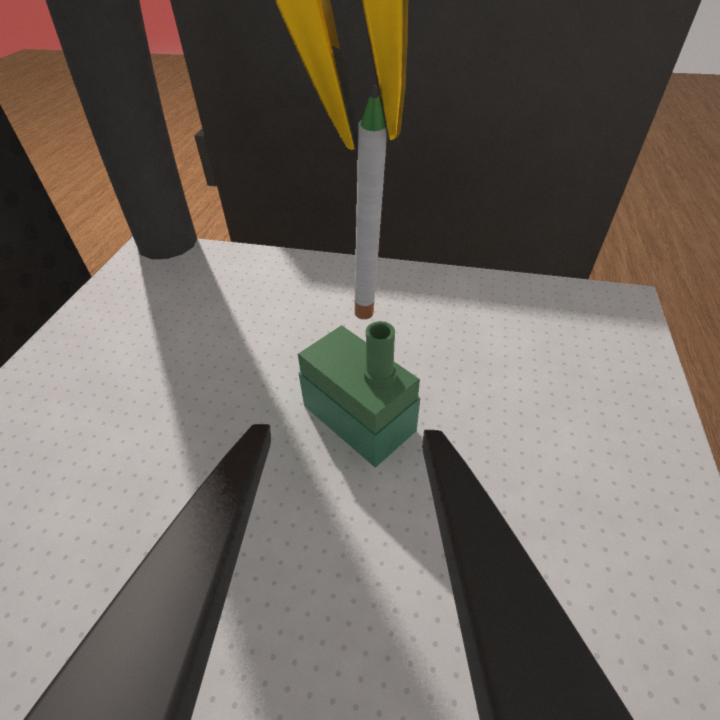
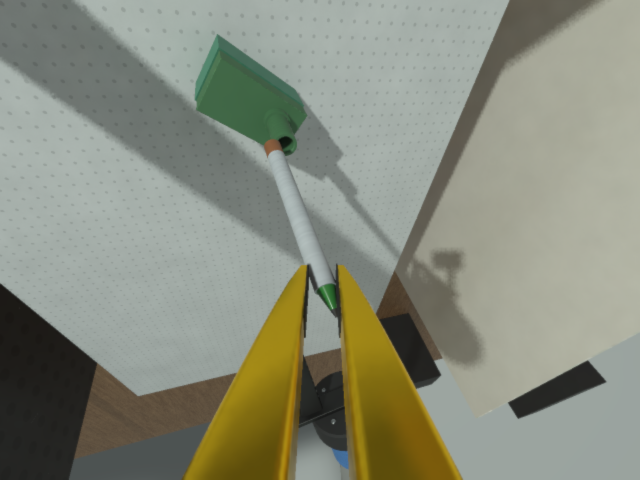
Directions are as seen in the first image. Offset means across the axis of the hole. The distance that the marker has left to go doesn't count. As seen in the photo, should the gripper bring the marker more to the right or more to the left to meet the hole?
It should bring it more to the right.
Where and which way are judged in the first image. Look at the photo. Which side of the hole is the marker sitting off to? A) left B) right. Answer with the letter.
A
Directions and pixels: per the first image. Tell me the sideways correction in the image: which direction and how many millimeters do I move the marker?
Right, 11.3 mm
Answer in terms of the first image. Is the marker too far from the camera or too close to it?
Too far from the camera, by 7.9 mm.
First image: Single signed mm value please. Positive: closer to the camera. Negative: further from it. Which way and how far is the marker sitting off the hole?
-7.9
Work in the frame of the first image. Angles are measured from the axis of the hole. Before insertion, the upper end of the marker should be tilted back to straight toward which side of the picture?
Left
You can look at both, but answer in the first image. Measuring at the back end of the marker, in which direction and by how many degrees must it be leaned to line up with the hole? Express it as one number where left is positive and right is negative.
+3°
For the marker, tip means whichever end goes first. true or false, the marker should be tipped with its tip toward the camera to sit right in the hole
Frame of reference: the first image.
true
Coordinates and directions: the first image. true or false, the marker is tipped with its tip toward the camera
false
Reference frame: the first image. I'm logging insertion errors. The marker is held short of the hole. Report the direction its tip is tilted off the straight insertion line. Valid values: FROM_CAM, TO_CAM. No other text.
FROM_CAM
